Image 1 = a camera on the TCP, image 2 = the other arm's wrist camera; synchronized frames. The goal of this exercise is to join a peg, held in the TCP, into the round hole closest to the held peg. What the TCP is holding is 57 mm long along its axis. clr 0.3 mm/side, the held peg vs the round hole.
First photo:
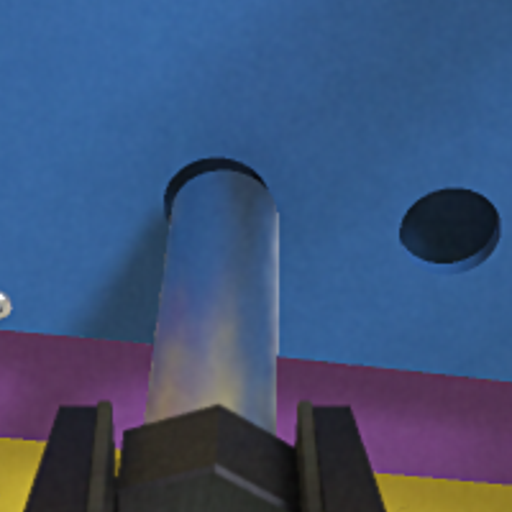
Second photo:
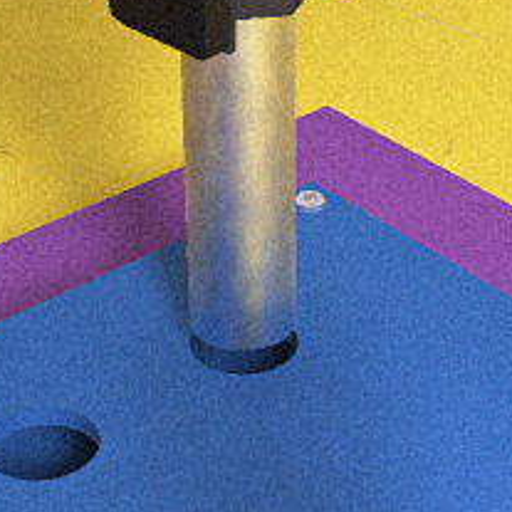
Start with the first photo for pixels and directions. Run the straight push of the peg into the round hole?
Not yet. Swing the peg's tail end 2.2° nearer to the camera, pivoting on its leading end. Move the peg 0.001 m to the left and 0.001 m further from the camera. Then slide it straight in.
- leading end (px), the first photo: [224, 215]
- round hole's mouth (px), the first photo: [216, 203]
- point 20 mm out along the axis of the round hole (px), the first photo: [215, 286]
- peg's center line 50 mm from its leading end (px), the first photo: [206, 489]
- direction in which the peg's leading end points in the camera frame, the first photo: [0.05, -0.71, 0.70]
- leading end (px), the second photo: [242, 321]
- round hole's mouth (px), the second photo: [243, 341]
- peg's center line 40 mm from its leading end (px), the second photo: [238, 48]
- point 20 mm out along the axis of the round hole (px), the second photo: [242, 217]
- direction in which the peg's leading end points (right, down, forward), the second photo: [-0.01, 0.86, 0.51]
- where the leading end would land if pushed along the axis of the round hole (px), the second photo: [243, 347]
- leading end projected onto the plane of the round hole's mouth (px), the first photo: [224, 198]
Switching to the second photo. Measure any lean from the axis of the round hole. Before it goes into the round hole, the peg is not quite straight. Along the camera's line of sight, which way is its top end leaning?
Away from the camera
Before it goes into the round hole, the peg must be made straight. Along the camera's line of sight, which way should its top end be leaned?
Toward the camera
